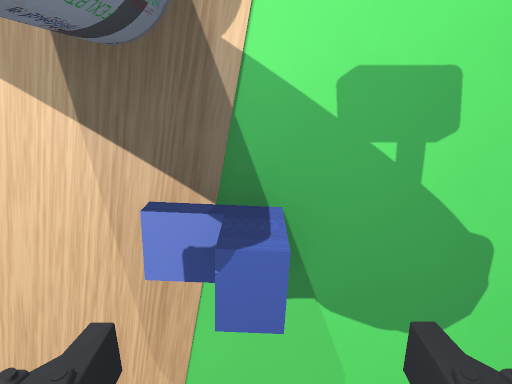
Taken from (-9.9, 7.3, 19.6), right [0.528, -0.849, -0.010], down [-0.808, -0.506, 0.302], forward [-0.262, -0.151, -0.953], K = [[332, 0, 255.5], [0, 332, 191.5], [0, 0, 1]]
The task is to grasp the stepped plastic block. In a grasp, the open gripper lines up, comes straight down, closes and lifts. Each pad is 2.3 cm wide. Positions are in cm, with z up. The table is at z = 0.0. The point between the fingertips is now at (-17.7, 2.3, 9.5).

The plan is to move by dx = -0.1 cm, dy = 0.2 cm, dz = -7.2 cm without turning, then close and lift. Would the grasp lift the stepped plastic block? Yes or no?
Yes

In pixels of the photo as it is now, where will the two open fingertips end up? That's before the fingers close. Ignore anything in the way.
(165, 254) and (350, 253)
